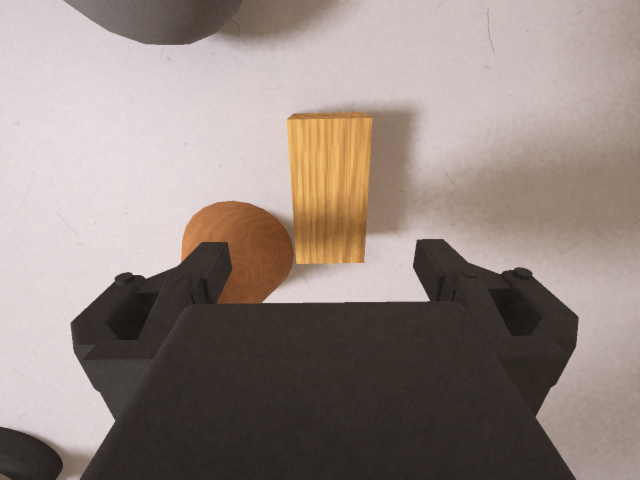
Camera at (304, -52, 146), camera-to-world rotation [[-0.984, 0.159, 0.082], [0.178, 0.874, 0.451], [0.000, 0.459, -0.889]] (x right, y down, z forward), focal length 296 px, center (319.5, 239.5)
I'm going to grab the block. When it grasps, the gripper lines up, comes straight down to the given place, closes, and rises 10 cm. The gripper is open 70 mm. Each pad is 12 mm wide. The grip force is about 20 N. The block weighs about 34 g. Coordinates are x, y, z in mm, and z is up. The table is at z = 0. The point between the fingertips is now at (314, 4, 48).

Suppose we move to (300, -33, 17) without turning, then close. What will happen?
It's held firmly, and lifts cleanly.

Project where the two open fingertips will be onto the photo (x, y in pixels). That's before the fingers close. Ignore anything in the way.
(253, 136) and (421, 133)

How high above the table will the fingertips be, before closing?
17 mm

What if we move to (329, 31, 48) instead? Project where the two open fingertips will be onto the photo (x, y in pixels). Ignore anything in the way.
(216, 313) and (380, 311)

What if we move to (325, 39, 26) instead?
(242, 295) and (381, 293)
